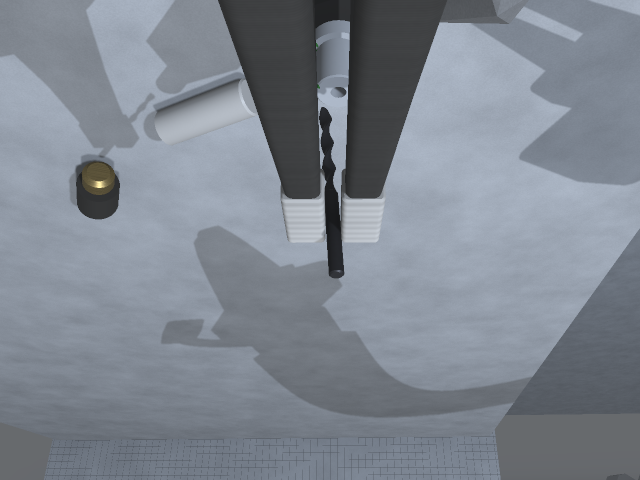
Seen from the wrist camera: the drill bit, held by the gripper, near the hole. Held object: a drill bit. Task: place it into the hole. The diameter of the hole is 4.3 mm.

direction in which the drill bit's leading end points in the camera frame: [-0.04, -0.83, 0.56]
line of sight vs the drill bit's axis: 43.5°
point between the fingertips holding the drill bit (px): (333, 227)

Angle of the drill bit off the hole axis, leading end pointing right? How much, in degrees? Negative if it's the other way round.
-3.4

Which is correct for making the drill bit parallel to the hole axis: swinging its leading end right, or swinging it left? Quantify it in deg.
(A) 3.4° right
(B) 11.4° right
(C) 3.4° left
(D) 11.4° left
A
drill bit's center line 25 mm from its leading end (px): (330, 183)
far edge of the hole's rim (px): (338, 97)
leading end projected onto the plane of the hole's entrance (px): (325, 90)

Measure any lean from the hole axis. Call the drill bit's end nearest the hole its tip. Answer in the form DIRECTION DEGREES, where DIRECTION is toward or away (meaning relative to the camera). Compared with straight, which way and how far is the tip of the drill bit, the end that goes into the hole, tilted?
away 6.4

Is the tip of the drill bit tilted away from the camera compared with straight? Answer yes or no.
yes

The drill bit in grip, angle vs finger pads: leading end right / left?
left
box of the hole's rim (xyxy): [330, 86, 346, 97]
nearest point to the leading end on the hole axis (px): (338, 112)

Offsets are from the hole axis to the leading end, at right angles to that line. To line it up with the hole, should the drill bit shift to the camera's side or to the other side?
the other side

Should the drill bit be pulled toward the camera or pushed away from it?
pushed
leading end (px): (325, 111)
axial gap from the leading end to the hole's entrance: 7.1 mm
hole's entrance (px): (338, 92)
